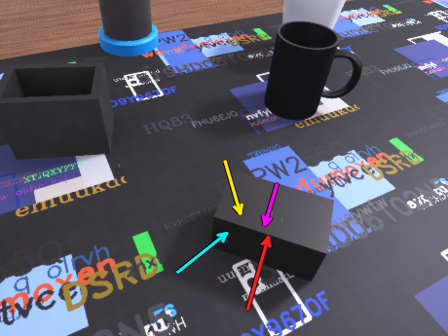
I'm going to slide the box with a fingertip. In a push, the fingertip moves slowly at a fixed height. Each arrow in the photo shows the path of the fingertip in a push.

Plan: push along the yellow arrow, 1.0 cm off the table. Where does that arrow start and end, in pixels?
From [225, 161] to [240, 213]

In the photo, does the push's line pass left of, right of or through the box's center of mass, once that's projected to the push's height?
Left of it

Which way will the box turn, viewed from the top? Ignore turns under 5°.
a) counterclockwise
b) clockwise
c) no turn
a
